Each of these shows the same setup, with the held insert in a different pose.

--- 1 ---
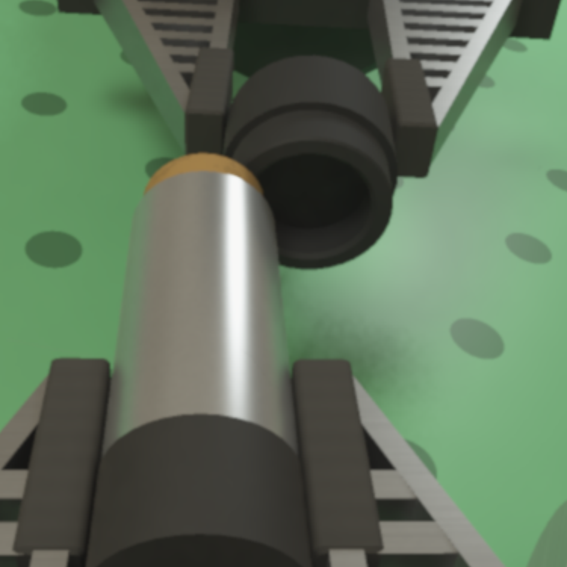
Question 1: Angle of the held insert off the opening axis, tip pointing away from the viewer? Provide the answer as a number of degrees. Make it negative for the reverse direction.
1

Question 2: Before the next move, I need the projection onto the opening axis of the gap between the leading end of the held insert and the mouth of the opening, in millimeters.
1.5

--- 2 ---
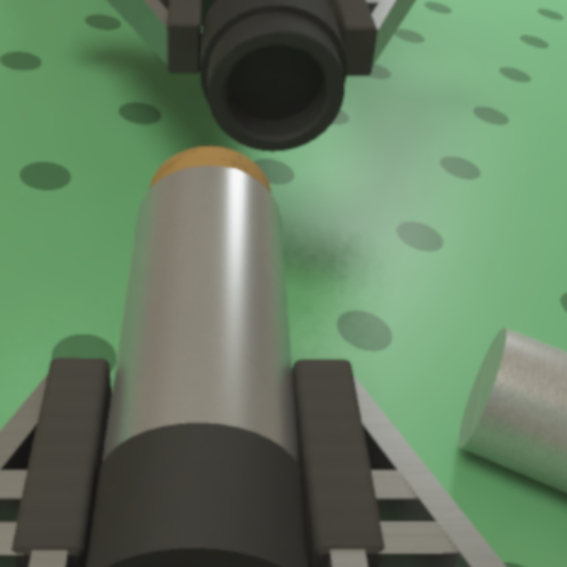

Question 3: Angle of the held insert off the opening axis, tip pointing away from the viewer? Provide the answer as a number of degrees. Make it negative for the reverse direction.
-2

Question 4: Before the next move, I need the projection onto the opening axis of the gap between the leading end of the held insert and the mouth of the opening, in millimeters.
35.2

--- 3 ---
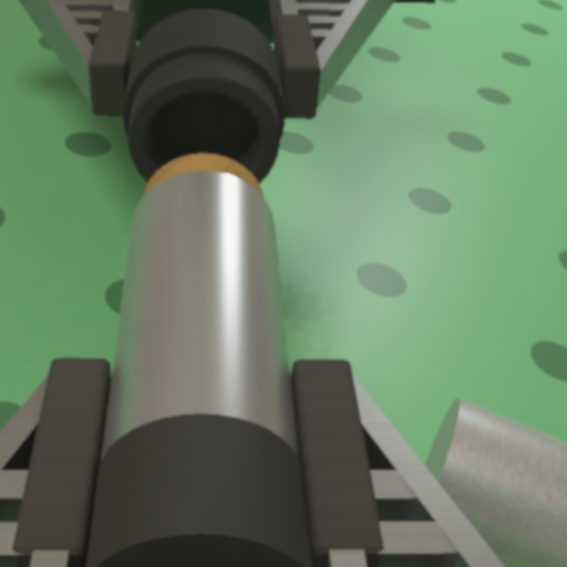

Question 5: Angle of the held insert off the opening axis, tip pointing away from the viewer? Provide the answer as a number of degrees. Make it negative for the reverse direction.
0

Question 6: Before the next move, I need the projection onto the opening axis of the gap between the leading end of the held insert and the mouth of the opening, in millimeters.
16.9
